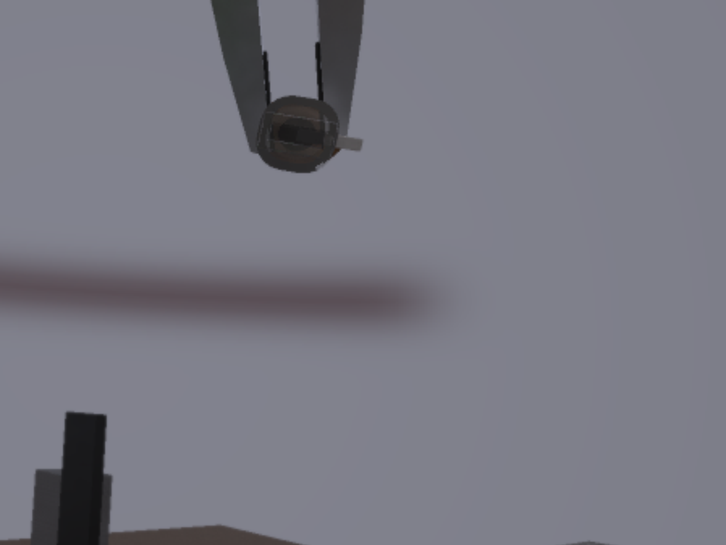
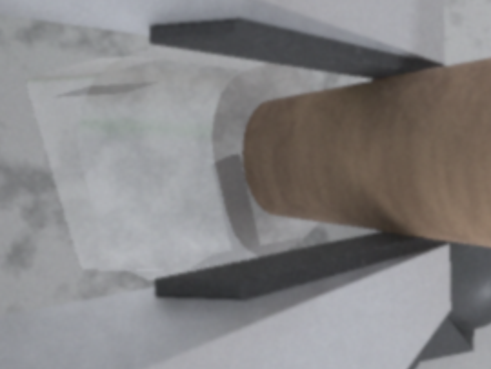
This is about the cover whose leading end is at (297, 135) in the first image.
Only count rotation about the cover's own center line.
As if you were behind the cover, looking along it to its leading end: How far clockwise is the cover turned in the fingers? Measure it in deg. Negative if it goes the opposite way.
-17

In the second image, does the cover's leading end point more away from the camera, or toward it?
Away

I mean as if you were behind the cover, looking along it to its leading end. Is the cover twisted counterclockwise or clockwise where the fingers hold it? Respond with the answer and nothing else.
Counterclockwise

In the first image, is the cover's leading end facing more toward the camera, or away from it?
Toward
